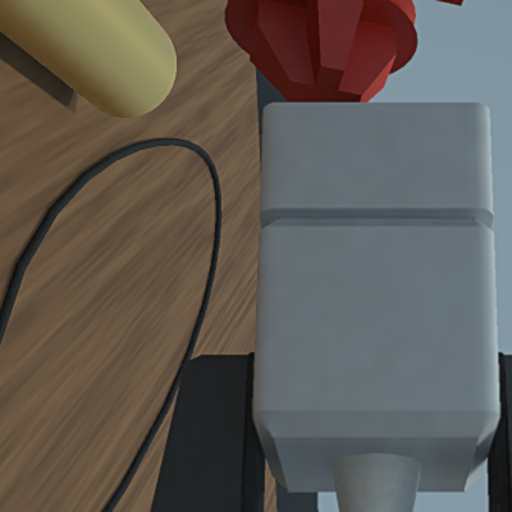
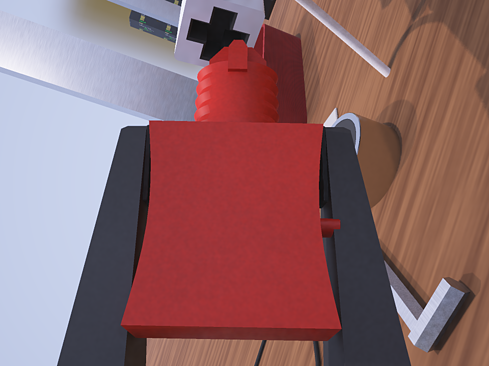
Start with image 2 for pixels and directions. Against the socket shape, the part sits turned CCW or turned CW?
CCW
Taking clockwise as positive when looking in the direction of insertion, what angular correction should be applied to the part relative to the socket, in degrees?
16.3°
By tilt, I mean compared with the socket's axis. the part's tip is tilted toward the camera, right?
yes
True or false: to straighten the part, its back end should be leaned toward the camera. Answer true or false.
true
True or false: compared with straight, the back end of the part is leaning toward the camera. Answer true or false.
false
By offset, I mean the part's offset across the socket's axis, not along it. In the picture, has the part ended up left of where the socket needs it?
No
